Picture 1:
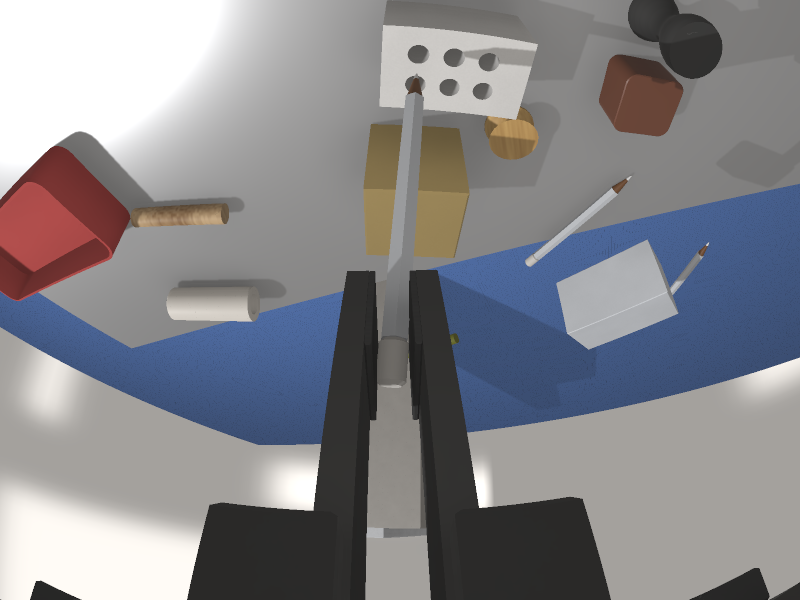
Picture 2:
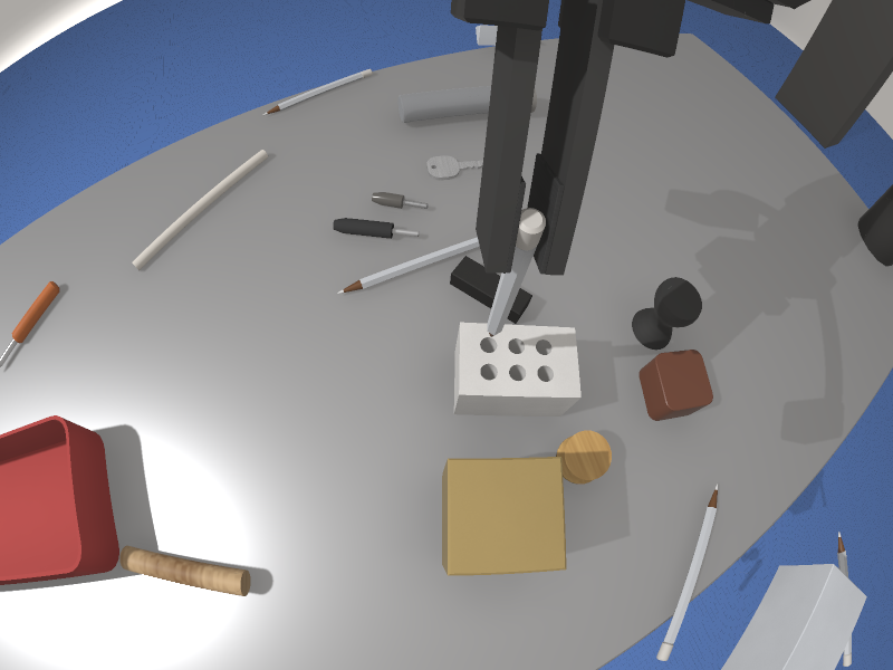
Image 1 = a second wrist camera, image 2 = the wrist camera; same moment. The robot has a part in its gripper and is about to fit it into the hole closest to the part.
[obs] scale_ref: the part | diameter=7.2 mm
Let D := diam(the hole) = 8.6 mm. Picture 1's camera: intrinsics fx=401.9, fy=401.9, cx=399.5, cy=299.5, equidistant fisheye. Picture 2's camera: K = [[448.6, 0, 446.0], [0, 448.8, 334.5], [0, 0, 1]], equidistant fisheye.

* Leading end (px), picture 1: (416, 74)
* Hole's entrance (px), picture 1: (418, 54)
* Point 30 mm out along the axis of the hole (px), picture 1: (420, 87)
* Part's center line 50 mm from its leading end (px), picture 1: (408, 173)
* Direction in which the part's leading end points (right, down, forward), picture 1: [0.07, -0.93, 0.37]
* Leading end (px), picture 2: (491, 336)
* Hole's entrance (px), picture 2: (488, 345)
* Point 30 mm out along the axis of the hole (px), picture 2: (497, 318)
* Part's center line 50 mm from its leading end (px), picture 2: (503, 302)
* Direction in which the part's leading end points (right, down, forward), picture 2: [0.01, 0.25, 0.97]
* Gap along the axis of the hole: 14.8 mm
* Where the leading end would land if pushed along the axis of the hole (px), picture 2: (486, 348)
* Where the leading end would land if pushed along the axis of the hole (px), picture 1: (415, 58)
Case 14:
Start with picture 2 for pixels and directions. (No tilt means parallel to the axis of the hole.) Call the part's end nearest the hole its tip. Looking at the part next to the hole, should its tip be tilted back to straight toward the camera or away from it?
Its tip should be tilted back toward the camera.
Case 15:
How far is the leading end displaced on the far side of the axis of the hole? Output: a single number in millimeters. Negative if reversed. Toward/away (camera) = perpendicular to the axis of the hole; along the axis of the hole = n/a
-2.3
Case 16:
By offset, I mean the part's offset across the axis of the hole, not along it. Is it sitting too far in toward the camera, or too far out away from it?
Too far in toward the camera
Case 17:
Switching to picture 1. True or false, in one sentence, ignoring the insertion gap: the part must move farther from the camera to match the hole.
False, it must not move farther from the camera.
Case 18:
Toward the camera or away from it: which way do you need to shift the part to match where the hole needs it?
Toward
